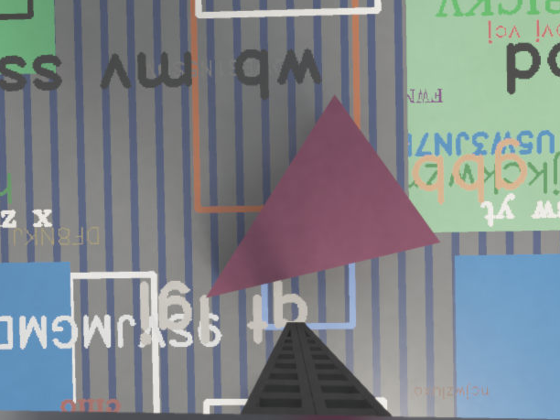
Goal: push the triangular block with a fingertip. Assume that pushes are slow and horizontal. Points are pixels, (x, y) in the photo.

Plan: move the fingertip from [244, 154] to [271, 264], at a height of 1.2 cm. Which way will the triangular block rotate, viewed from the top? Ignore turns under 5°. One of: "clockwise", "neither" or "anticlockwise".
anticlockwise
